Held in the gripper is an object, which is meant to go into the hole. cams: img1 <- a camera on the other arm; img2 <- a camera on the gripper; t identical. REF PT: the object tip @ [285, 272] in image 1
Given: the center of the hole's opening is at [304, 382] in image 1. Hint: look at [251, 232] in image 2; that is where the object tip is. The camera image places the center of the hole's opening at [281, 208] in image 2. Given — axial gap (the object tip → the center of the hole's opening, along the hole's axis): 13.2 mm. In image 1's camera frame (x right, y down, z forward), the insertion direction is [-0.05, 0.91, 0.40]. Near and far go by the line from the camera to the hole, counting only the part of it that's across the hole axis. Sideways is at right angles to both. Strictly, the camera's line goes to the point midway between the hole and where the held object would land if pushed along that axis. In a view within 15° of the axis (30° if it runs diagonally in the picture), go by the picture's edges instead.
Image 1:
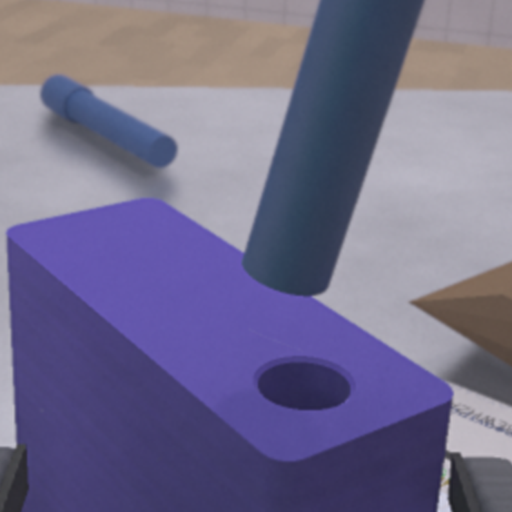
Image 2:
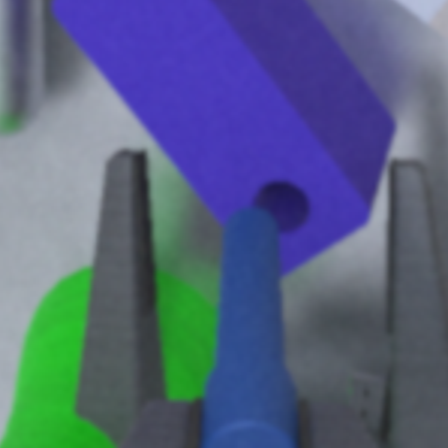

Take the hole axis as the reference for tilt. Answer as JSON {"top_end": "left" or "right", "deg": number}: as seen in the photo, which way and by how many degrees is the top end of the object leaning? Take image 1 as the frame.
{"top_end": "right", "deg": 13}
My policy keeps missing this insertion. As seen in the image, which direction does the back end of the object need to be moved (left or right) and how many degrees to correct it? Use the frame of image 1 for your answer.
Left, 13 degrees
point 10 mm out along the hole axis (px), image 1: [310, 303]
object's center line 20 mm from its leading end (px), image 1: [339, 103]
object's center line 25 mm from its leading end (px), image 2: [250, 301]
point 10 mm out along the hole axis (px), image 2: [270, 230]
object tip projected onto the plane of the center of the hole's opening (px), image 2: [266, 203]
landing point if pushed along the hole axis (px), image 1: [278, 377]
